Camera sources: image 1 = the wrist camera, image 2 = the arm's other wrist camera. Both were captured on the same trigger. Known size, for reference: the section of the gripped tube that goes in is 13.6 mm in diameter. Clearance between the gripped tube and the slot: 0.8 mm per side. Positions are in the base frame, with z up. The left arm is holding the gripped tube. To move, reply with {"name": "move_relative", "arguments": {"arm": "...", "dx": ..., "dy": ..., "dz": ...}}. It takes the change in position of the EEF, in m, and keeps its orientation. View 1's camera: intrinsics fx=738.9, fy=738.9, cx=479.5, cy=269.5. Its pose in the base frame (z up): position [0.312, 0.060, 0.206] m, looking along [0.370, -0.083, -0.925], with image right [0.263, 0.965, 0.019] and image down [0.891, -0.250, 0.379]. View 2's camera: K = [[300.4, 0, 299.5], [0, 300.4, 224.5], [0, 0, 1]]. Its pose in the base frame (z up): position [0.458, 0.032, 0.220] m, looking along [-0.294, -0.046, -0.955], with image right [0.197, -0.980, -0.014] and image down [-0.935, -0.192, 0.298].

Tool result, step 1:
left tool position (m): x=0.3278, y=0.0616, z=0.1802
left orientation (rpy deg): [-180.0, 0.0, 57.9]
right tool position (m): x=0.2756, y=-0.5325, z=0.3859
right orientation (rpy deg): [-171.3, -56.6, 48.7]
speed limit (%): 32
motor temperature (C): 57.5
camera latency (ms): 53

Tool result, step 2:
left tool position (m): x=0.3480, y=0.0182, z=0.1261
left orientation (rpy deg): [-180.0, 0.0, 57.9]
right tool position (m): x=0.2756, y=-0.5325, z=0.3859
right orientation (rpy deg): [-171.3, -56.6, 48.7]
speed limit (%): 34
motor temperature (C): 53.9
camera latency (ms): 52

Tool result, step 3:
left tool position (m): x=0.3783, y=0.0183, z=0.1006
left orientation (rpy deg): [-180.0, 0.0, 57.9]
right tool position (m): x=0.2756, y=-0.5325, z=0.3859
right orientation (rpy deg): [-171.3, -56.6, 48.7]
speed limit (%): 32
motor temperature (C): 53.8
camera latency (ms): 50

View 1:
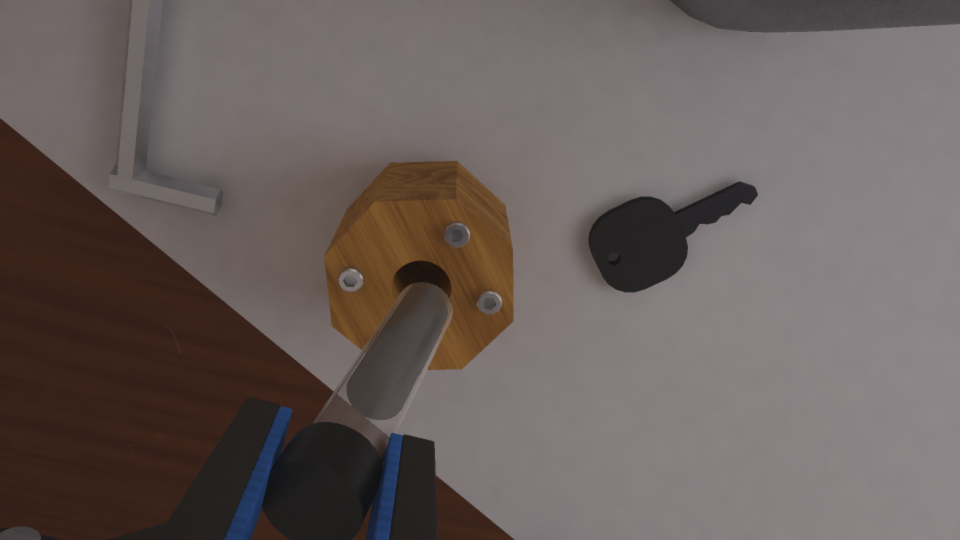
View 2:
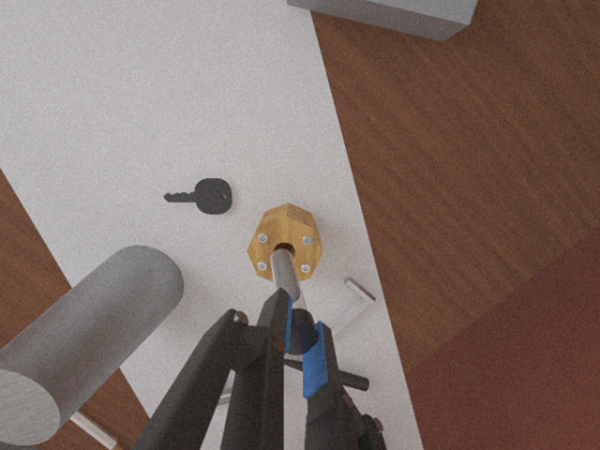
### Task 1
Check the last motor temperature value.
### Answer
53.8 C
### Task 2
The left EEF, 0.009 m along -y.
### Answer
{"name": "move_relative", "arguments": {"arm": "left", "dx": 0.0000, "dy": -0.0090, "dz": 0.0000}}
